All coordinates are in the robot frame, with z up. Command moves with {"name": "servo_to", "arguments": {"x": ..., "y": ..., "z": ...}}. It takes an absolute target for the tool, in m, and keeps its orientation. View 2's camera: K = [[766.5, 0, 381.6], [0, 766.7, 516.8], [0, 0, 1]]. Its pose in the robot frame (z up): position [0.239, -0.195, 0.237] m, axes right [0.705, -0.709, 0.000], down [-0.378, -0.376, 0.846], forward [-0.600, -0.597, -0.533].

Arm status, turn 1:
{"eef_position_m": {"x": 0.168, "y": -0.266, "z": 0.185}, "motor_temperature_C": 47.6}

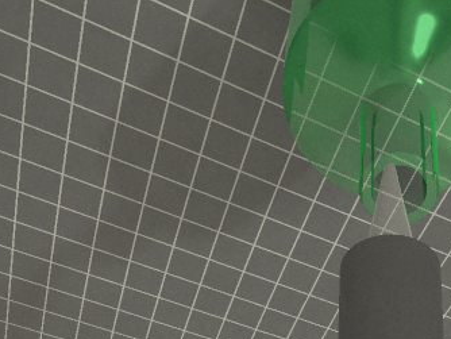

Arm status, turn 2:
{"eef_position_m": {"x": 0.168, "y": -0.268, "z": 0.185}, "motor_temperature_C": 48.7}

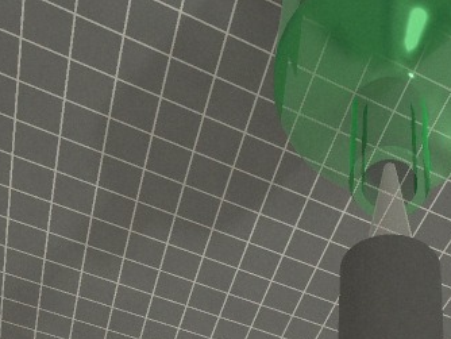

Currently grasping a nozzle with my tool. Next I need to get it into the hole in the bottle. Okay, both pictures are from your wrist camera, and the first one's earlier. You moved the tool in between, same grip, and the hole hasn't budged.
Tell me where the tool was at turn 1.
{"x": 0.168, "y": -0.266, "z": 0.185}
